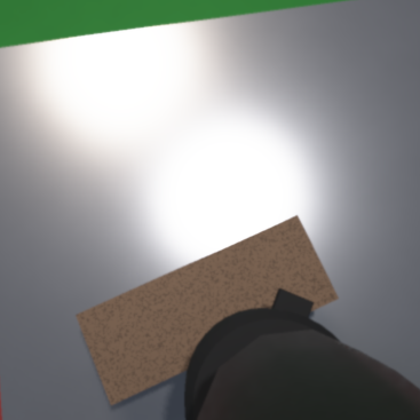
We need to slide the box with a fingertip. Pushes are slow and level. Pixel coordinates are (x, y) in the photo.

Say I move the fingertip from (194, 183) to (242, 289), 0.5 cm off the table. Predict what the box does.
It slides, and turns clockwise by about 25° (seen from above).
